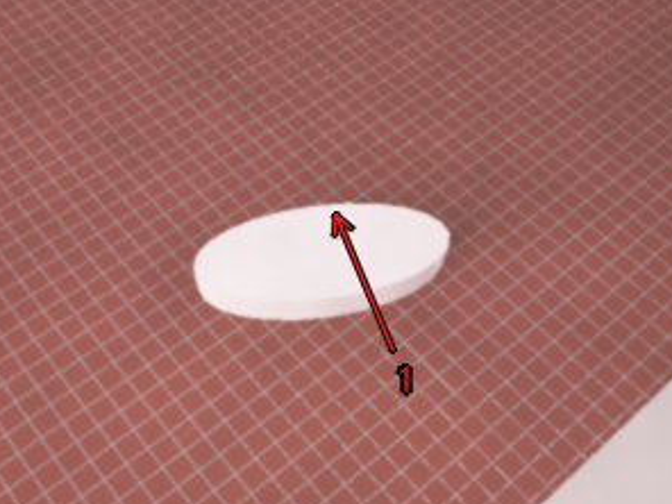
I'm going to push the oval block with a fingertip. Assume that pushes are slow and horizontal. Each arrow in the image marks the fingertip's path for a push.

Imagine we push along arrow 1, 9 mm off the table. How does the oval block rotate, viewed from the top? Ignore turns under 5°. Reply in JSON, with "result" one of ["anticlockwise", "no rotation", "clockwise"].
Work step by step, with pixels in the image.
The push goes from [393, 350] to [335, 215].
In the image, it goes mostly up.
The center of mass is at [322, 260].
The push's line passes right of the center of mass.
Pushing up, right of the center of mass, turns it counterclockwise.
Answer: {"result": "anticlockwise"}
